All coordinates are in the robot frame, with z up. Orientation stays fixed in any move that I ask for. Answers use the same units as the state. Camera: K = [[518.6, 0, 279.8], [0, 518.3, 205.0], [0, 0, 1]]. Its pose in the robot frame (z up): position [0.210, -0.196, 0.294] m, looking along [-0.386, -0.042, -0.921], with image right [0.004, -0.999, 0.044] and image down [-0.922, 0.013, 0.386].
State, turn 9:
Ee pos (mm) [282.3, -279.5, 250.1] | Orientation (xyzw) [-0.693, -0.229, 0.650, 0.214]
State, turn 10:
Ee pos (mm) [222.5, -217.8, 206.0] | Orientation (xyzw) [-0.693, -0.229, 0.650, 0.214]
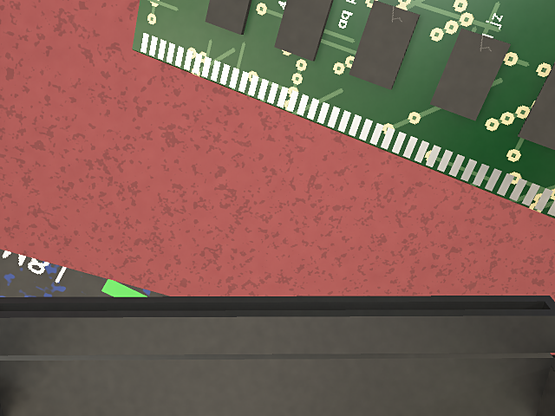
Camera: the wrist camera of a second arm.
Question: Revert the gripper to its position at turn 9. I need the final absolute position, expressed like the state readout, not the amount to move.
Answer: [282.3, -279.5, 250.1]
